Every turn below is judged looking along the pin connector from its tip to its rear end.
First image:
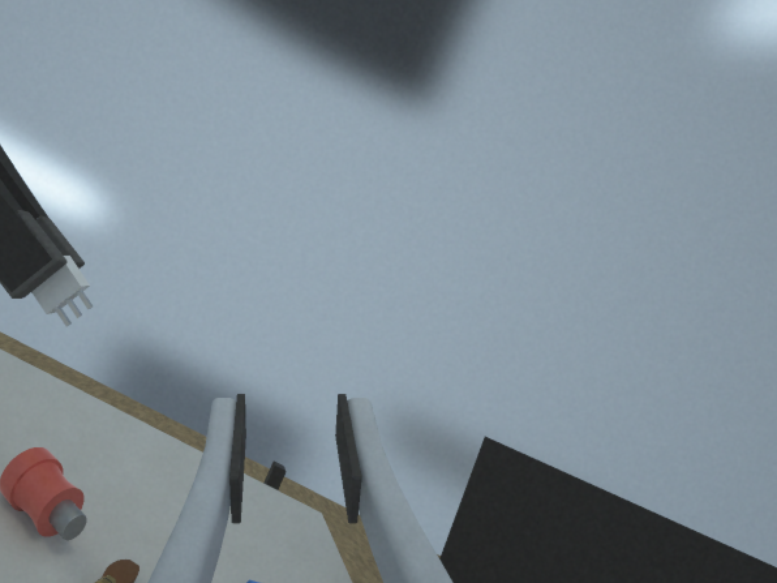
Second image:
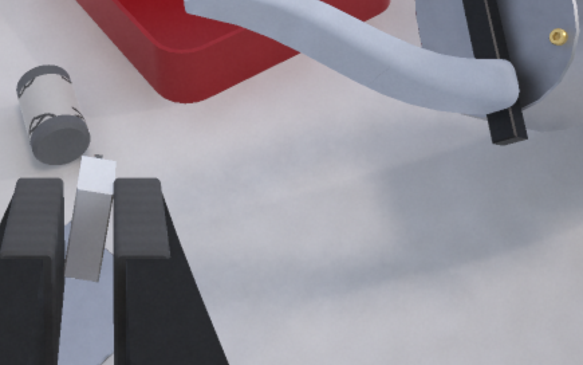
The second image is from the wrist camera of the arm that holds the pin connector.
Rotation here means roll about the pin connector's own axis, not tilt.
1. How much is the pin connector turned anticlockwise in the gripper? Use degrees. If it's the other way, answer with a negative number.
9
